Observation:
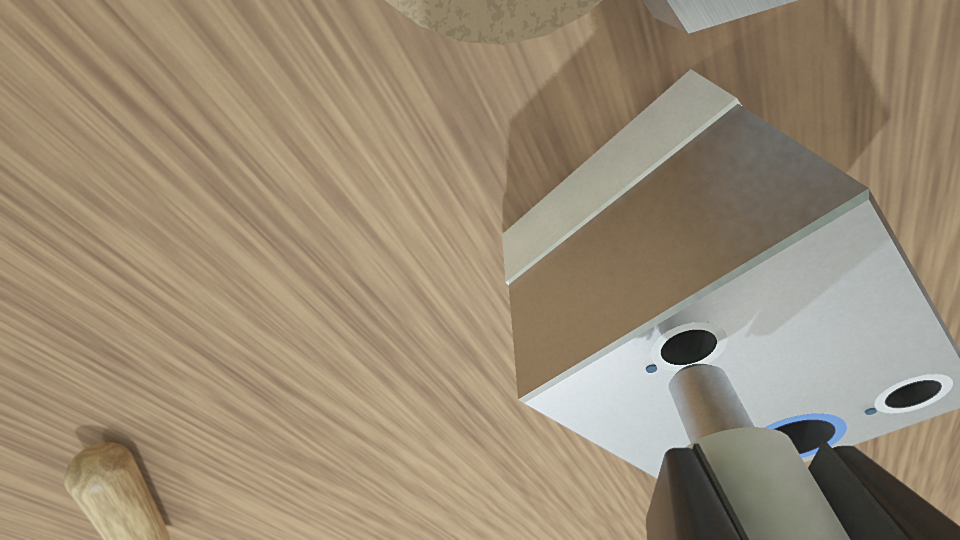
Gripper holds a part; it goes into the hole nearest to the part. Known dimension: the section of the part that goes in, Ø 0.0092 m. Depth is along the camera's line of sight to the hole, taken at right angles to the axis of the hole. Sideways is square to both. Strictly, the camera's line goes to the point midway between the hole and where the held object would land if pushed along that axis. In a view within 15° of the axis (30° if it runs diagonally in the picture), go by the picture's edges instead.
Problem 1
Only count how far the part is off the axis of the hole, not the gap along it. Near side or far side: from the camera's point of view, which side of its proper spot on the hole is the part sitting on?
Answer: Far side

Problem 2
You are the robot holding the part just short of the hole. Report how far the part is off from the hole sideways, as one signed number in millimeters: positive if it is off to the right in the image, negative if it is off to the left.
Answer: -1.2 mm

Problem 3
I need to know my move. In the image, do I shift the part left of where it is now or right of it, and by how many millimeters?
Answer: Right of it, 1.2 mm

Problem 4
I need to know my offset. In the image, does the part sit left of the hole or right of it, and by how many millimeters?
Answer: Left of it, 1.2 mm
